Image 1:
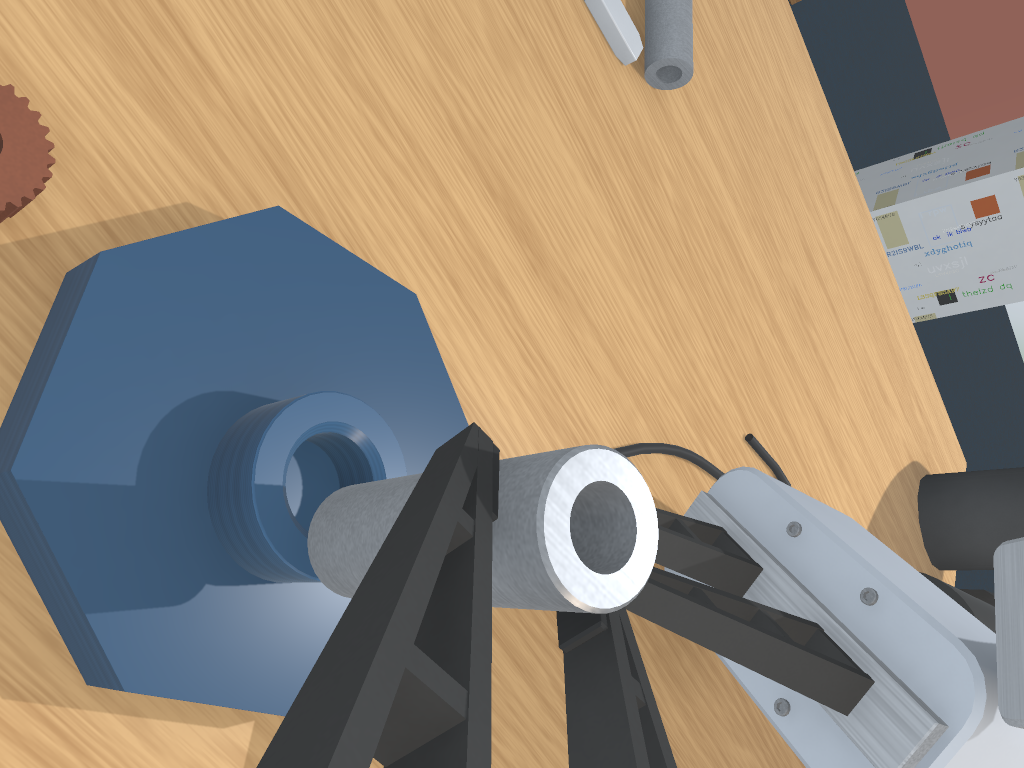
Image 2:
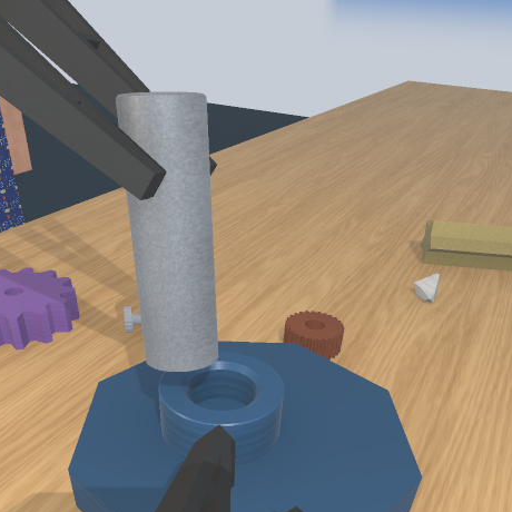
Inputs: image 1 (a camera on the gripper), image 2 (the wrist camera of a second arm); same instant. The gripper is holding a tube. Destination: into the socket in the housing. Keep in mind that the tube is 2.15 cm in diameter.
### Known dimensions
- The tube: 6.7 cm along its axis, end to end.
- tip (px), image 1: x=360, y=540
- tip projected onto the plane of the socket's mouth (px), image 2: x=183, y=385
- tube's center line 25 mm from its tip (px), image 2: x=175, y=272

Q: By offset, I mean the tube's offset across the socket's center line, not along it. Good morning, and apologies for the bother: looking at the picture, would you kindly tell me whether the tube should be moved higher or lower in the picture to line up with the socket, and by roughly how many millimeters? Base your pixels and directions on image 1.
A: Higher, by 11.5 mm

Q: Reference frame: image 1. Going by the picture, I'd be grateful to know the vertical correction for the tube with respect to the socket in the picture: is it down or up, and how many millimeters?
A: Up, 11.5 mm
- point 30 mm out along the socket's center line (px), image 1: x=439, y=470

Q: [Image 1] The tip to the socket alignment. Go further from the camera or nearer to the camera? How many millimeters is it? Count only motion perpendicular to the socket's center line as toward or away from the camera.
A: 3.5 mm further

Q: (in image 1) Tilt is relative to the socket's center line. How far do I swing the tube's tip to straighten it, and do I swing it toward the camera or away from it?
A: 11°, toward the camera

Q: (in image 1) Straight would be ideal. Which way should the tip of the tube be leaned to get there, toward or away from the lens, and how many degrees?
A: Toward the lens, 11°
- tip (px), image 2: x=182, y=357
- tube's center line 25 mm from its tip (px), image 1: x=429, y=536
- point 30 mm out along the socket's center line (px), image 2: x=224, y=296
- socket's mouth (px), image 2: x=221, y=384
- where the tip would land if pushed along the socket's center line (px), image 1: x=327, y=542
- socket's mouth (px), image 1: x=337, y=484
